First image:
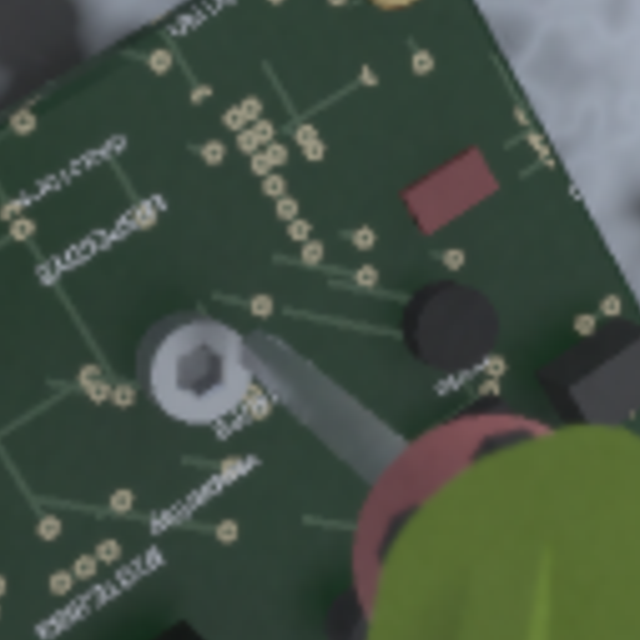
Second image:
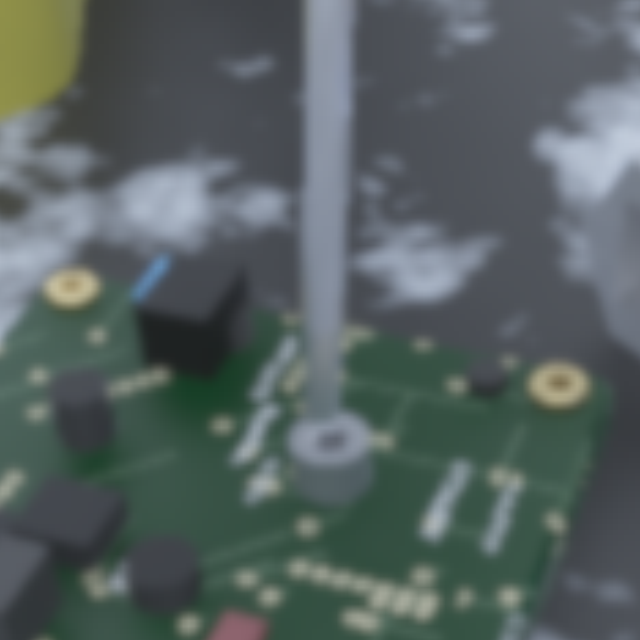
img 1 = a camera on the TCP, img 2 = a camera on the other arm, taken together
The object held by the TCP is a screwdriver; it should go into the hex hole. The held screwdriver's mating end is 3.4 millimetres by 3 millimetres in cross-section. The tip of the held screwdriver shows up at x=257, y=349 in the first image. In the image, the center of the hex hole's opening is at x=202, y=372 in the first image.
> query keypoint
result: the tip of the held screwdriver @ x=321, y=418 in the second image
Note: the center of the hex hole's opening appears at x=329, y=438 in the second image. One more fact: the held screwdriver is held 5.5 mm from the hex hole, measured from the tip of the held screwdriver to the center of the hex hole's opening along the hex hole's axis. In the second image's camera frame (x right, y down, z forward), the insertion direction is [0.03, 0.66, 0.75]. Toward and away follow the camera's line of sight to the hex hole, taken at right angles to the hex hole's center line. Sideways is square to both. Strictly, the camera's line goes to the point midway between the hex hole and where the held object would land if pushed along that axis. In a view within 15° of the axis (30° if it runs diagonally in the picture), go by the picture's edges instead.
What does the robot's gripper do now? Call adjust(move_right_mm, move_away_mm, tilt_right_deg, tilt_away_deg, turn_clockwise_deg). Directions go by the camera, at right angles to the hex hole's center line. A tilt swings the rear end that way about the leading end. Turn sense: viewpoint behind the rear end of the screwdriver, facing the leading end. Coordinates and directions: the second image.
adjust(0.7, 3.6, -4, -3, 0)
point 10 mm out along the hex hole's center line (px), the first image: x=239, y=396
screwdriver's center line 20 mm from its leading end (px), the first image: x=318, y=402
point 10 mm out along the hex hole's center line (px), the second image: x=325, y=353
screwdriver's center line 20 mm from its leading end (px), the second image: x=325, y=219
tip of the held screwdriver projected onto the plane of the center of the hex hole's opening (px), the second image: x=323, y=463
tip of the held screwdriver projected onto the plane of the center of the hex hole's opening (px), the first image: x=237, y=337
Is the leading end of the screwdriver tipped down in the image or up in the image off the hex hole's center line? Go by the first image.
up
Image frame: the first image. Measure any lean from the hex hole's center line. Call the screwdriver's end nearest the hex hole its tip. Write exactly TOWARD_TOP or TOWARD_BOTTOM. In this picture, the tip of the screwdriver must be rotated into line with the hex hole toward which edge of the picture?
TOWARD_BOTTOM
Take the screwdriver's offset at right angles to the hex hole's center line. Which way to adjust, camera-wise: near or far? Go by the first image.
Near.
